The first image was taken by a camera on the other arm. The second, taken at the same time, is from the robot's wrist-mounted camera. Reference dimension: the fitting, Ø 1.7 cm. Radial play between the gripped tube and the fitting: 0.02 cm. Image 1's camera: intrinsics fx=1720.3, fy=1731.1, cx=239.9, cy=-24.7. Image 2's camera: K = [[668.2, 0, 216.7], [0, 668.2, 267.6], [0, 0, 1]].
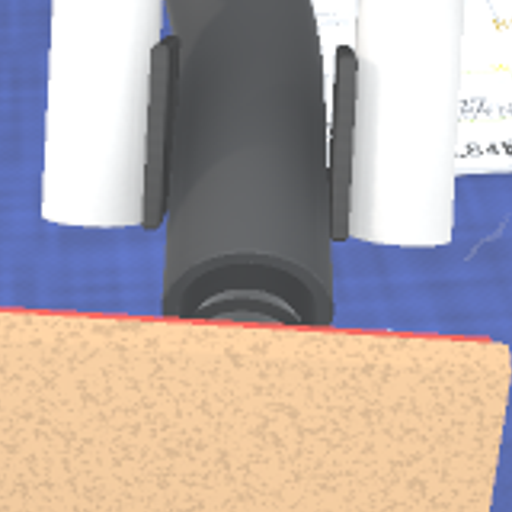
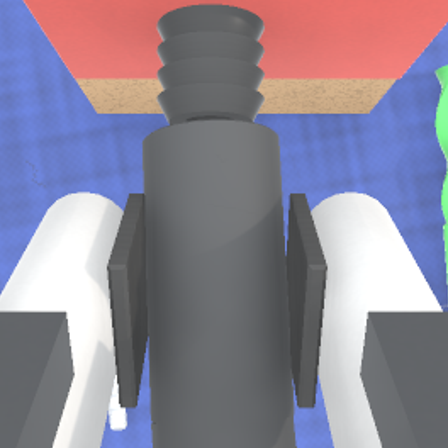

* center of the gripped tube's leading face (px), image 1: (247, 312)
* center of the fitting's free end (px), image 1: (246, 329)
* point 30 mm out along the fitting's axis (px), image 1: (257, 174)
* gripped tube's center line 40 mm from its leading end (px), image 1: (250, 100)
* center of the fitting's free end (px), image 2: (210, 122)
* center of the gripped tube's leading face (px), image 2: (210, 141)
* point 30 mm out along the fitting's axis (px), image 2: (210, 313)
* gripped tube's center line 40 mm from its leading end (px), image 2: (221, 399)
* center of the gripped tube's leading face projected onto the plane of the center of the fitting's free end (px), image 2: (210, 122)
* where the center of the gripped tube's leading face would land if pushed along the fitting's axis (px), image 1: (246, 329)
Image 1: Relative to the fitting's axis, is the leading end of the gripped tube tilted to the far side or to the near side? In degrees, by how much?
far side, 4 degrees
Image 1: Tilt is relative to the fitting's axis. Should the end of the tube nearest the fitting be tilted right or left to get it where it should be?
left
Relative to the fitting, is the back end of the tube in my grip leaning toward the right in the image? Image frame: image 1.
No
